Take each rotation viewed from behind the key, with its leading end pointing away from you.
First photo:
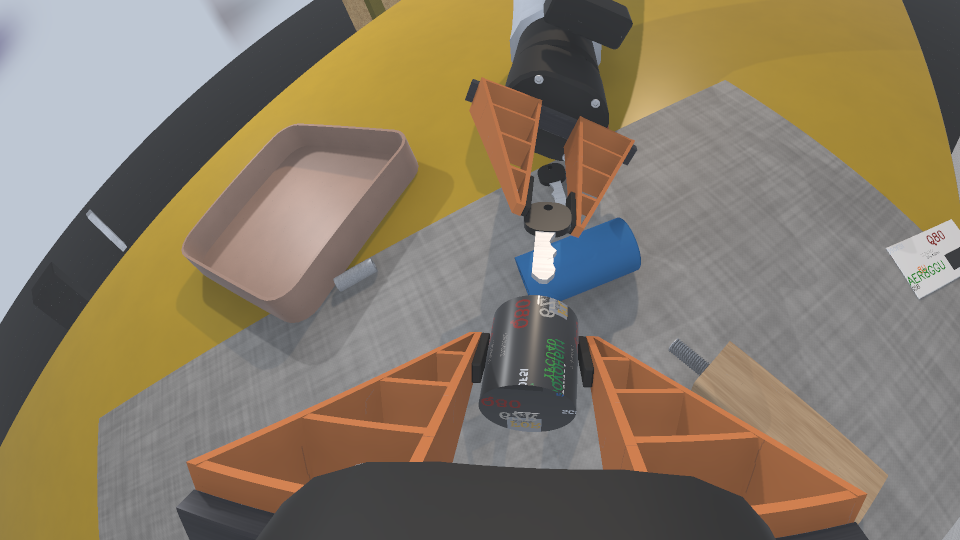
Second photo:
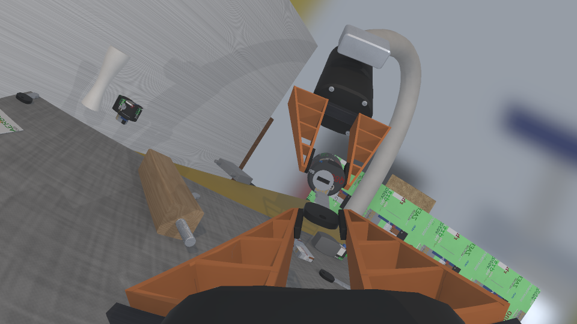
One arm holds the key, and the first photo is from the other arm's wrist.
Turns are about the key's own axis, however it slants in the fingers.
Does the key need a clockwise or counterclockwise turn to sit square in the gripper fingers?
Counterclockwise
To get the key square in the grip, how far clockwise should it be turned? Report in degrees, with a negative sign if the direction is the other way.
-22
